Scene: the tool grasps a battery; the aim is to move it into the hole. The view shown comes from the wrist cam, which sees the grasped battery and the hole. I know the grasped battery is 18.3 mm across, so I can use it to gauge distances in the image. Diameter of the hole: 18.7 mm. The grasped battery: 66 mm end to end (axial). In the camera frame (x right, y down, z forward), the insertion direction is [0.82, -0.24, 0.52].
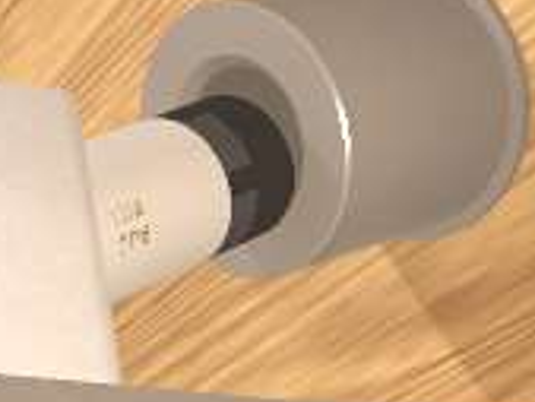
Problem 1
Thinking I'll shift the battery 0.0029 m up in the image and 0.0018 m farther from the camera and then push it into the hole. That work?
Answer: No. Tilt the battery's back end 4 deg up in the image and 7 deg farther from the camera, pivoting on its tip. Then make that move, and slide it straight in.
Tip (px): (233, 166)
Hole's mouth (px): (236, 141)
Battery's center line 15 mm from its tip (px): (157, 197)
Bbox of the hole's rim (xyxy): [183, 67, 292, 214]
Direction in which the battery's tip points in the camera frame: [0.73, -0.29, 0.61]
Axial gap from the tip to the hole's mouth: 0.0032 m
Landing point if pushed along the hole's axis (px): (251, 161)
